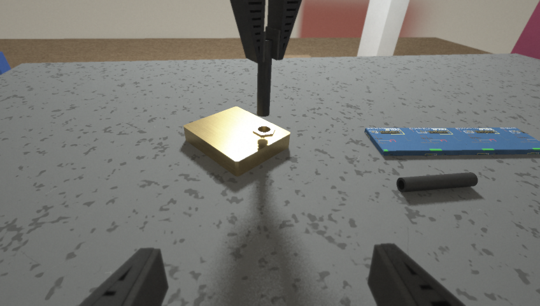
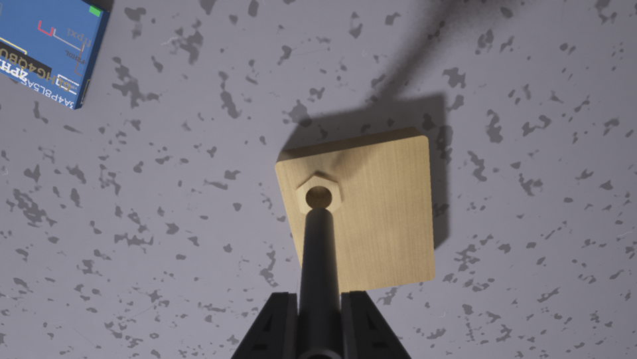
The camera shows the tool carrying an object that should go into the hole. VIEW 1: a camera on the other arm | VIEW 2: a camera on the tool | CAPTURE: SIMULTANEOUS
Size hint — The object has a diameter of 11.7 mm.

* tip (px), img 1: (263, 113)
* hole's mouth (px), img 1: (264, 129)
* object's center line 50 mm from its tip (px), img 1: (264, 57)
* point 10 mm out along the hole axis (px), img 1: (264, 119)
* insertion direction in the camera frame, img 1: [-0.04, 0.82, 0.57]
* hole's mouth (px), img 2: (318, 198)
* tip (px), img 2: (319, 219)
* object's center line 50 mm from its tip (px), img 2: (319, 318)
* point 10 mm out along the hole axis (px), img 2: (319, 208)
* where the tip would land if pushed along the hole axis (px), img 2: (318, 203)
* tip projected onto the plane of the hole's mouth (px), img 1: (262, 128)

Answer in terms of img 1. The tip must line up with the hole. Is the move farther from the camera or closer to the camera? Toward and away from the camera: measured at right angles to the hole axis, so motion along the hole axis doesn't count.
closer

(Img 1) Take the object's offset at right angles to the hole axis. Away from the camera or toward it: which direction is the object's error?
Away from the camera.

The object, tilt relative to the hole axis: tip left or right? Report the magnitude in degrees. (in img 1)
0°

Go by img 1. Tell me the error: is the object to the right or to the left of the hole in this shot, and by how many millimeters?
To the left, 1.5 millimeters

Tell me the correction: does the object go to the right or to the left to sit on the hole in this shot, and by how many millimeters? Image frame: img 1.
To the right, 1.5 millimeters
